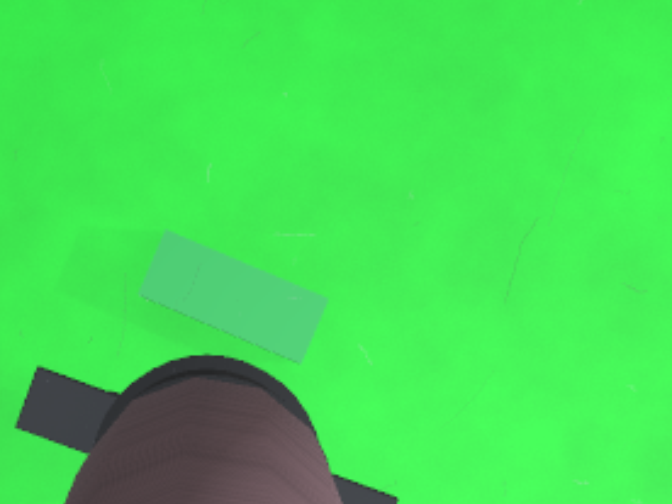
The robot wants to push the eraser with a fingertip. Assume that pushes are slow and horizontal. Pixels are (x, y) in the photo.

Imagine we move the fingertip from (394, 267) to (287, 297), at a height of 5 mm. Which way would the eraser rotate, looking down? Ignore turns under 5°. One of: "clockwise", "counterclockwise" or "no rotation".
clockwise
